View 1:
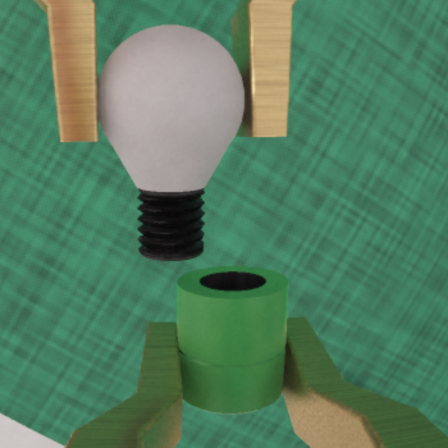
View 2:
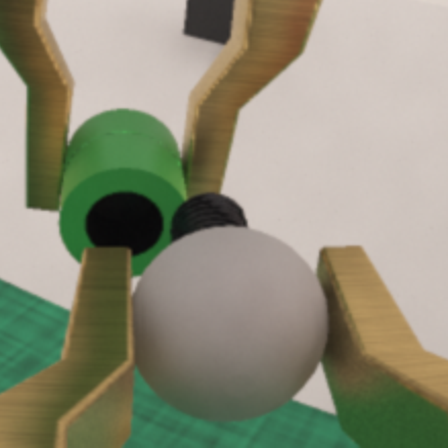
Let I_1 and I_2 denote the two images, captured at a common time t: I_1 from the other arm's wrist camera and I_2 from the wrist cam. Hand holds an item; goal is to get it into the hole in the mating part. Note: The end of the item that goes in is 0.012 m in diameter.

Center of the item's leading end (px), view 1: (171, 252)
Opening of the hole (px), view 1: (232, 280)
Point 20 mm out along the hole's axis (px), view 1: (233, 178)
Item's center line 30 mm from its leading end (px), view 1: (170, 81)
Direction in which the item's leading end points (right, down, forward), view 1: [0.01, 1.00, 0.08]
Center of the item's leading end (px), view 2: (207, 224)
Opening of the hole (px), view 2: (124, 225)
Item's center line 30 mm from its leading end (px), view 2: (230, 337)
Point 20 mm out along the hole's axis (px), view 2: (126, 296)
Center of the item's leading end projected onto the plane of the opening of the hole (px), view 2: (203, 199)
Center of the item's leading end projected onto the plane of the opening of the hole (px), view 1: (171, 292)

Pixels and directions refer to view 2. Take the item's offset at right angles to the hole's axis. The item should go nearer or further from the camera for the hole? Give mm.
Further, 3.2 mm.

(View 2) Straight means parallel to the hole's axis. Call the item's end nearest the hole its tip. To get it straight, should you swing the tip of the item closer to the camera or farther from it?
closer

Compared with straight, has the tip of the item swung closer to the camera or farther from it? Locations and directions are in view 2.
farther

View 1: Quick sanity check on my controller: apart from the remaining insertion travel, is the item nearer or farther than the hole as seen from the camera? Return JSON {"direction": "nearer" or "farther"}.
{"direction": "nearer"}

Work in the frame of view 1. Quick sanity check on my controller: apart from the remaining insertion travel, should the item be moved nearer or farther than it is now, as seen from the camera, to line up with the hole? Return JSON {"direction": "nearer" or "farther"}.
{"direction": "farther"}
